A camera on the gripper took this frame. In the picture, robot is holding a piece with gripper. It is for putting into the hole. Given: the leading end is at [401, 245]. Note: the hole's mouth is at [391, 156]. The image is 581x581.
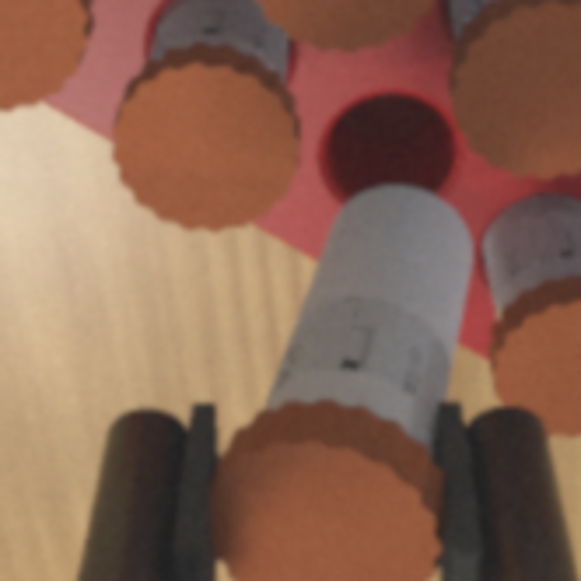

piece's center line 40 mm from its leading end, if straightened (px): [423, 470]
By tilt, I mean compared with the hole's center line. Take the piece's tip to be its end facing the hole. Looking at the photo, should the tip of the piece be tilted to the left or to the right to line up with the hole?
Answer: To the left.
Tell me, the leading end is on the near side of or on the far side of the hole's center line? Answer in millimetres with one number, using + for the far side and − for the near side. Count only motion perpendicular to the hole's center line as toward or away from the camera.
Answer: -2.6
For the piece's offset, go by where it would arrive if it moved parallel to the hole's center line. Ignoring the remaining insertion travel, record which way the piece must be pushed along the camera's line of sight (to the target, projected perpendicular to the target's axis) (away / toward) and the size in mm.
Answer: Away, 2.6 mm
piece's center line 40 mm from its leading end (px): [340, 464]
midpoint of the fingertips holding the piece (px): [327, 453]
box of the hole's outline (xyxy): [325, 96, 456, 213]
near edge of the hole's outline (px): [385, 97]
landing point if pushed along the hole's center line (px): [391, 139]
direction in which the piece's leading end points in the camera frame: [0.19, -0.53, 0.83]
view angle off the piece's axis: 32°
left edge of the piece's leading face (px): [338, 245]
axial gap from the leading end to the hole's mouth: 27.3 mm
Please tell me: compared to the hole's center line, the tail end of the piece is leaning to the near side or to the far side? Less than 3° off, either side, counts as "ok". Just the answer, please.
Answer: ok
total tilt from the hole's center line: 11°
